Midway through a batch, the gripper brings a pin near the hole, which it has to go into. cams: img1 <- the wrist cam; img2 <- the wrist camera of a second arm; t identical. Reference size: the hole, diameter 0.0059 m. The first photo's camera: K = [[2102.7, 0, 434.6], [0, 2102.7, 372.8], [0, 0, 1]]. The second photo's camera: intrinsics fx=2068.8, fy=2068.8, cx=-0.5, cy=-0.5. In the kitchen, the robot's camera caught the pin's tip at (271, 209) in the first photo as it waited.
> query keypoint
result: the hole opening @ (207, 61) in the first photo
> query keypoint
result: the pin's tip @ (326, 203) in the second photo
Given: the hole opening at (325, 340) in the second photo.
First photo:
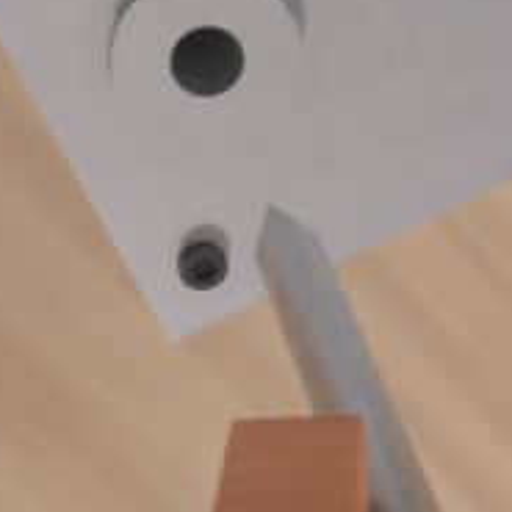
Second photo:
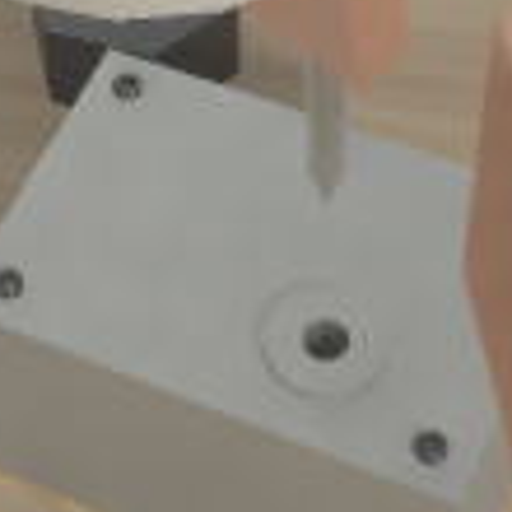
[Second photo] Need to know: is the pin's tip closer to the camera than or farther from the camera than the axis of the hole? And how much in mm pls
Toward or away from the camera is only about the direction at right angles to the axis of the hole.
0.3 mm farther
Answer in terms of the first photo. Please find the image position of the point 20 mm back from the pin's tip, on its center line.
(329, 352)
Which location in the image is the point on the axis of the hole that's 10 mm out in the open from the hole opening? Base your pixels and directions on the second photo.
(325, 294)
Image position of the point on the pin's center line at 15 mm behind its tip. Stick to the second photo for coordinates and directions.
(327, 120)
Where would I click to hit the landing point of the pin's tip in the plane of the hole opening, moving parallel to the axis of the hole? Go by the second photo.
(325, 337)
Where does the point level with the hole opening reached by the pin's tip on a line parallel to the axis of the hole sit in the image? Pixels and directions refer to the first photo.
(210, 59)
